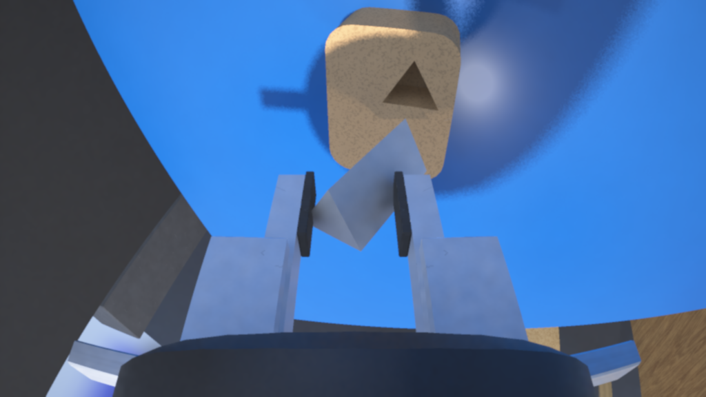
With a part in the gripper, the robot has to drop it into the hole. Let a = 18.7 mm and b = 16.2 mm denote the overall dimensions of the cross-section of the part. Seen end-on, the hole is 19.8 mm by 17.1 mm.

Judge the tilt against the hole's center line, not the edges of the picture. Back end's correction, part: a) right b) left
a

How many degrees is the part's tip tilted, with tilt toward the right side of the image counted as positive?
19°

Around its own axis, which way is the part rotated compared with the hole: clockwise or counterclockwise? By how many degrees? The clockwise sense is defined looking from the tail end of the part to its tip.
0 degrees

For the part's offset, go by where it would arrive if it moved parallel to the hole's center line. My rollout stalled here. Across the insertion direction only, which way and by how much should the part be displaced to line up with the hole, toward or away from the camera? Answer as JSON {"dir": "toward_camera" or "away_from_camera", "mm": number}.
{"dir": "toward_camera", "mm": 12.3}
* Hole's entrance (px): [411, 91]
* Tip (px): [402, 147]
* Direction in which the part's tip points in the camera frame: [0.55, -0.55, 0.62]
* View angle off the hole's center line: 26 degrees
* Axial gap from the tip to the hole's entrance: 15.7 mm
